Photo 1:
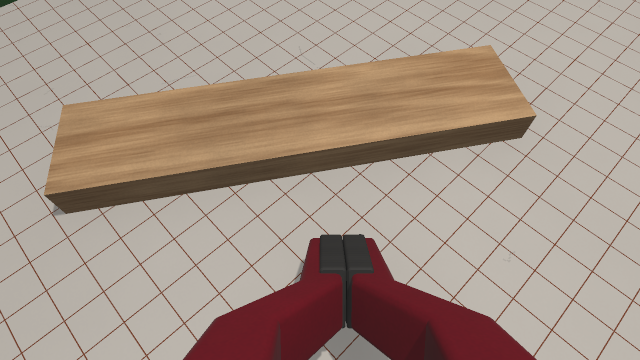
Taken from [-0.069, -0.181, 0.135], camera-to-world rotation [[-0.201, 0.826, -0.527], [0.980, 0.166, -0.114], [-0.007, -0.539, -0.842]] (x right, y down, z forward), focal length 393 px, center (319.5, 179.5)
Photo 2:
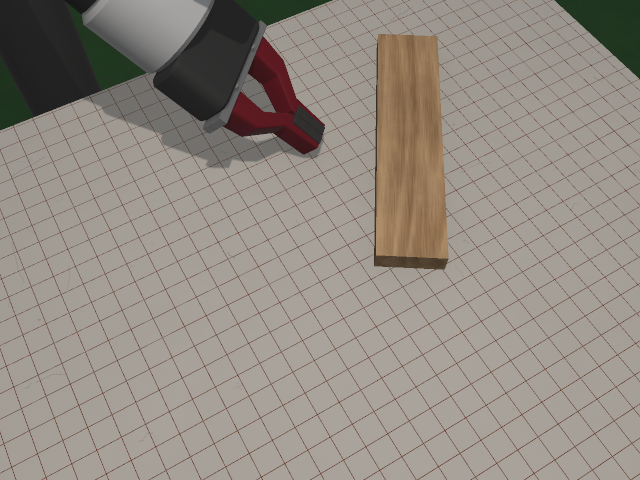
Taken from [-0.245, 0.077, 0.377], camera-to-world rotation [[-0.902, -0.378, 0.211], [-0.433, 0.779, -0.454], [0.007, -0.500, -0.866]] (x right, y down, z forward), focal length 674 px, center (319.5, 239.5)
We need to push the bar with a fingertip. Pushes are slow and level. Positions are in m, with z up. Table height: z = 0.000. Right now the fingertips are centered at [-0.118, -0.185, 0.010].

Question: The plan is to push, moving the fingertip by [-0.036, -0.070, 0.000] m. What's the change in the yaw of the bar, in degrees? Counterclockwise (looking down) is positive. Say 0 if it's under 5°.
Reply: -12
